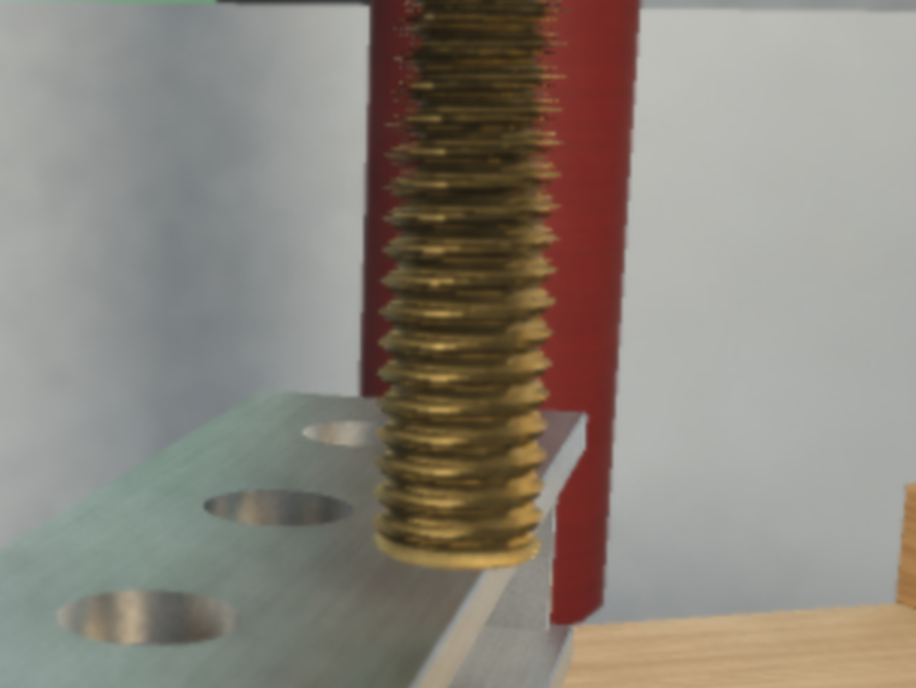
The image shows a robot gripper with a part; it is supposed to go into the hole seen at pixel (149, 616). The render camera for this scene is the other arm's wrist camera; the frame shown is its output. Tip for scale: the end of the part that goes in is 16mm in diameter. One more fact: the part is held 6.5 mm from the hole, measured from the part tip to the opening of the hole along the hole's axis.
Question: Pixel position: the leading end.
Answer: x=455, y=549
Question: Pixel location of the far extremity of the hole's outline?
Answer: x=156, y=590
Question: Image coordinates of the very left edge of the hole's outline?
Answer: x=57, y=613
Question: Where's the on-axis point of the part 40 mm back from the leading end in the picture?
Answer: x=474, y=118
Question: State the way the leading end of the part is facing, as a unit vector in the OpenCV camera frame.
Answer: [-0.01, 0.98, 0.20]
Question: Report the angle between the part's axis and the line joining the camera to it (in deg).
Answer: 75°
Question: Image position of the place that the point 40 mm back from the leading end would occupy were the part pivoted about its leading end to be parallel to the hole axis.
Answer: x=474, y=118
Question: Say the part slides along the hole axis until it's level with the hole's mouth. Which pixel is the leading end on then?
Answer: x=452, y=615
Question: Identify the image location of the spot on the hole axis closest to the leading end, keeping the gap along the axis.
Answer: x=149, y=549
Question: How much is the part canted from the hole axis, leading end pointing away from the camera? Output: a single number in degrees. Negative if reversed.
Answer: 0
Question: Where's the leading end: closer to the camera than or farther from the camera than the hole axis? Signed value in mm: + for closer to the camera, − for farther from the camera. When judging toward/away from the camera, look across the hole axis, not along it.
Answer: -4.1
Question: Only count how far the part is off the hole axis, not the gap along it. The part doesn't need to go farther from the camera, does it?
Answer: No, it doesn't.
